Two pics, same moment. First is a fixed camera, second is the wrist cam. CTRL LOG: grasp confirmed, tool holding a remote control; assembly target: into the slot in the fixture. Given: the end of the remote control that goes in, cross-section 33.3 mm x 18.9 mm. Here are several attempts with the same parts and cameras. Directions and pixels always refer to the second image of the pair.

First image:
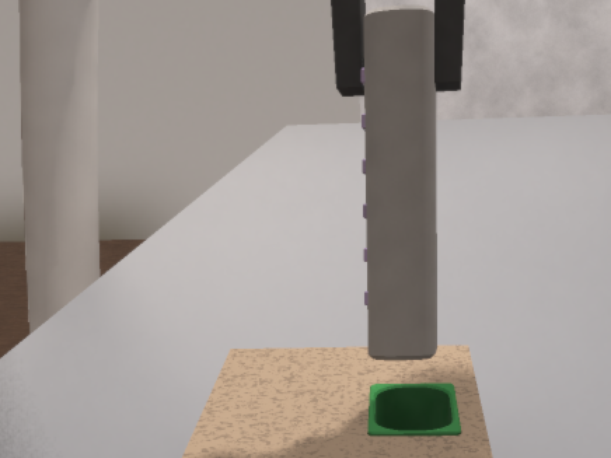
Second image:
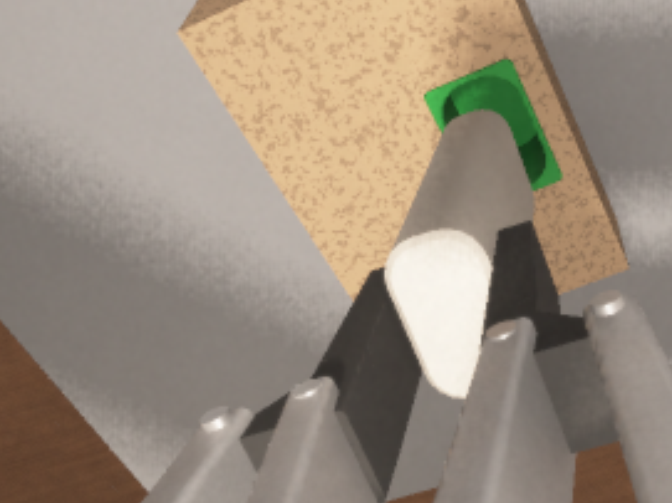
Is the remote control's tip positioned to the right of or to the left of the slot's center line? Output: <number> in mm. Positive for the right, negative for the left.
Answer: -2
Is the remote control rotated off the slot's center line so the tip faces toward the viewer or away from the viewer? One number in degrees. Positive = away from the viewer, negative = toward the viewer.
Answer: 13
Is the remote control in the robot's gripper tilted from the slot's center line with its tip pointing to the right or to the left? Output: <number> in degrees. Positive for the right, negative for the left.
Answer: 5
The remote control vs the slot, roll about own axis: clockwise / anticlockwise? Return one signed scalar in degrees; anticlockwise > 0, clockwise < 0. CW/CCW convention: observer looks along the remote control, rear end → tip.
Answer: -4
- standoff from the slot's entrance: 16 mm

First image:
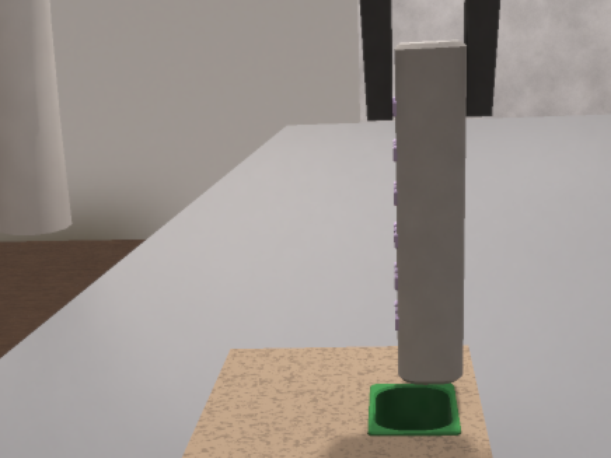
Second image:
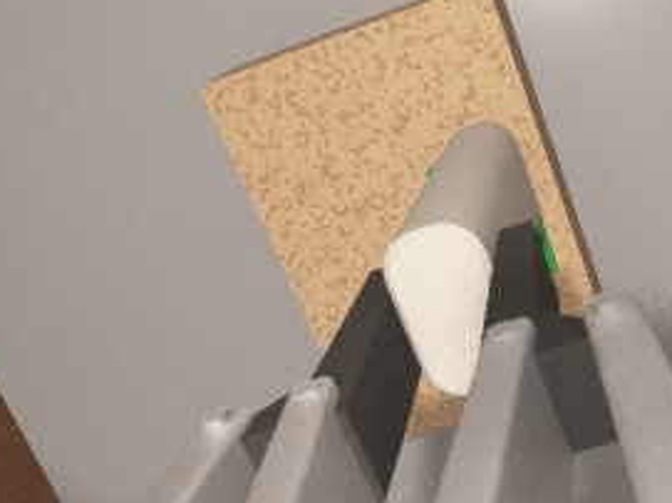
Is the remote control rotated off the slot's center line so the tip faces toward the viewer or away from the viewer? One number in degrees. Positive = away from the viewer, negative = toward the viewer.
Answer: 1
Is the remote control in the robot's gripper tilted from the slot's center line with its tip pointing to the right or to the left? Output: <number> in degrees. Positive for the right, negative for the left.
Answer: 1
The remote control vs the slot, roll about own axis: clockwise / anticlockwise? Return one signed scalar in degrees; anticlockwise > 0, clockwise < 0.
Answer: 0
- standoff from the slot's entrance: 7 mm
